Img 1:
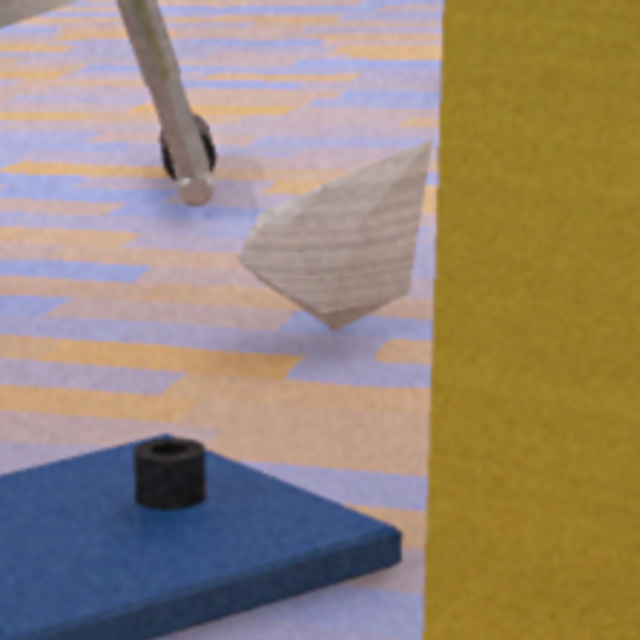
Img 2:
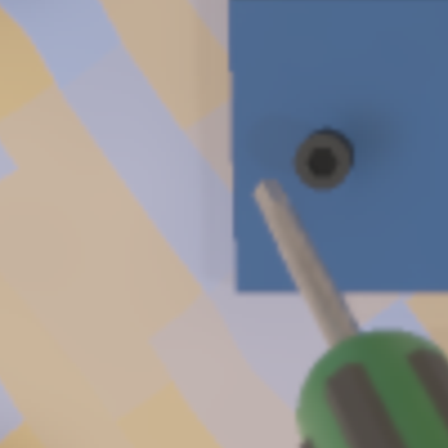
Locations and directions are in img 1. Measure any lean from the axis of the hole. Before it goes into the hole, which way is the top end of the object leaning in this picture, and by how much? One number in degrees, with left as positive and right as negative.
17°

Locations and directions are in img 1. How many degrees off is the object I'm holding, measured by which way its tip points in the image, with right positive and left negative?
17°

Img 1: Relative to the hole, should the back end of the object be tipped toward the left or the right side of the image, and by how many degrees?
Toward the right side, 17 degrees

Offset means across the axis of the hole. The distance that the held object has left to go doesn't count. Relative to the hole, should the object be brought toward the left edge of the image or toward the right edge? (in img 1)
It should be brought toward the left edge.

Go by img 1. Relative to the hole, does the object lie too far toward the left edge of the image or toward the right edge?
It lies too far toward the right edge.

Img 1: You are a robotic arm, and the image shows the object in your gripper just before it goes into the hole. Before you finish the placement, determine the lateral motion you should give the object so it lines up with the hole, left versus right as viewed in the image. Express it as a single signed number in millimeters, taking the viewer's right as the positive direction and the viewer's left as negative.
-3.2 mm

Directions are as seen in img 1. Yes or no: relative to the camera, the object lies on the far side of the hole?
Yes

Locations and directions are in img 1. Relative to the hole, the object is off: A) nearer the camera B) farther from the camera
B

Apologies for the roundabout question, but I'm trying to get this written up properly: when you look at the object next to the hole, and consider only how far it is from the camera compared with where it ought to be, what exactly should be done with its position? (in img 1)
Move it closer to the camera
